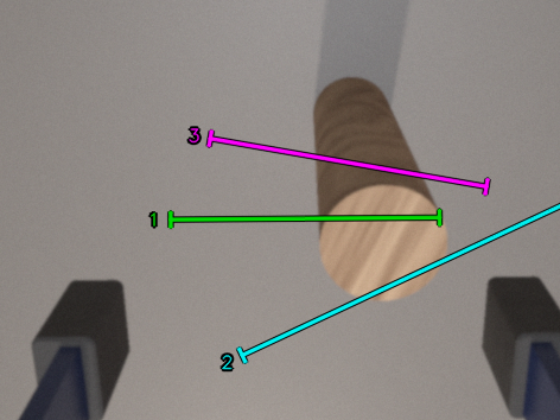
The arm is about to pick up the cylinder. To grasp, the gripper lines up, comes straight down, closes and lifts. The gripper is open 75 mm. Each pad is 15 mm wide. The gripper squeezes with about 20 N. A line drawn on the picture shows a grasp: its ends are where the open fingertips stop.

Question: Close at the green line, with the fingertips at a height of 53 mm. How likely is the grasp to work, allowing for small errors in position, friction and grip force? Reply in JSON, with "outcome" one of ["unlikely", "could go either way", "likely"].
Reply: {"outcome": "unlikely"}
